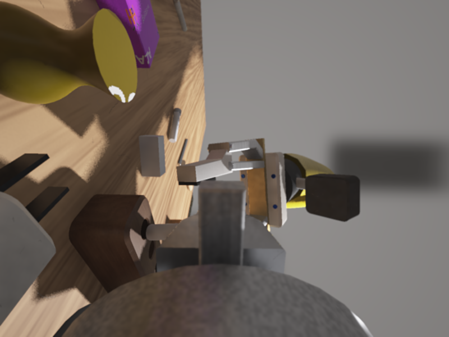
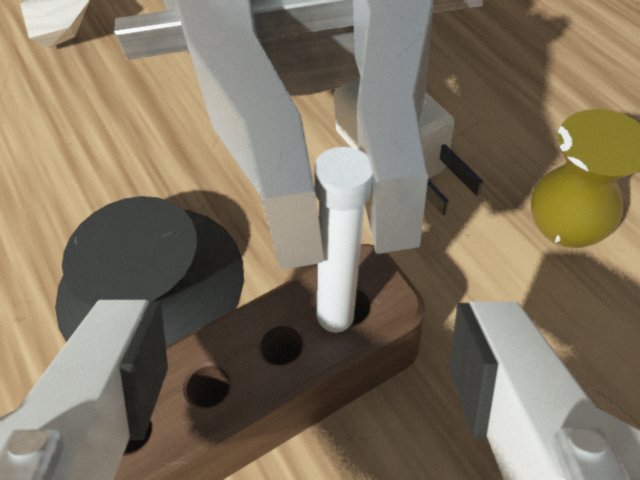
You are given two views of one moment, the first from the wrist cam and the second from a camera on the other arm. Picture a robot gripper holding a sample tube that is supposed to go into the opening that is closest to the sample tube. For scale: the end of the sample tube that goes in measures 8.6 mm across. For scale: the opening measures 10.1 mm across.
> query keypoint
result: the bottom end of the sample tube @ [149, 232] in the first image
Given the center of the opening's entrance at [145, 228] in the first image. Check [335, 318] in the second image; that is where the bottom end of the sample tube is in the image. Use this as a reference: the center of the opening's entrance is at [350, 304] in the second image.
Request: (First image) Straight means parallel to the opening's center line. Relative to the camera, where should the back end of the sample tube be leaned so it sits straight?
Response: Away from the camera
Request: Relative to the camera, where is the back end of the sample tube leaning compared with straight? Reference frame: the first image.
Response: Toward the camera
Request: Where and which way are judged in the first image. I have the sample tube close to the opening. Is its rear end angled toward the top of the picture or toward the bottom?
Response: Top
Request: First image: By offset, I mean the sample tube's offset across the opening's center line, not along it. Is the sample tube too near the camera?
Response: No
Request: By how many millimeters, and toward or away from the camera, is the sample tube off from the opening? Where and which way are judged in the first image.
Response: 4.9 mm away from the camera.
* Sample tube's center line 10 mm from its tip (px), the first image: [166, 231]
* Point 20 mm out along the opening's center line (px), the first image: [182, 229]
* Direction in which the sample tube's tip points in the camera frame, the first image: [-0.99, 0.06, 0.09]
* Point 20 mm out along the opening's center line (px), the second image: [347, 261]
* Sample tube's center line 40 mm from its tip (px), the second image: [341, 205]
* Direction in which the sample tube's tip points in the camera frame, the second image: [-0.02, 0.63, 0.78]
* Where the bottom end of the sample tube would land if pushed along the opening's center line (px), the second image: [335, 319]
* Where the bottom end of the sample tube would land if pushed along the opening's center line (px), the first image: [148, 232]
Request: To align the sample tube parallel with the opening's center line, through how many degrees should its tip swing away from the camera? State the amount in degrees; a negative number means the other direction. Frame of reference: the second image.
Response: +5
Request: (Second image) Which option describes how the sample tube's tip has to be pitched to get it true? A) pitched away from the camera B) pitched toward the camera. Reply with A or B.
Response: A
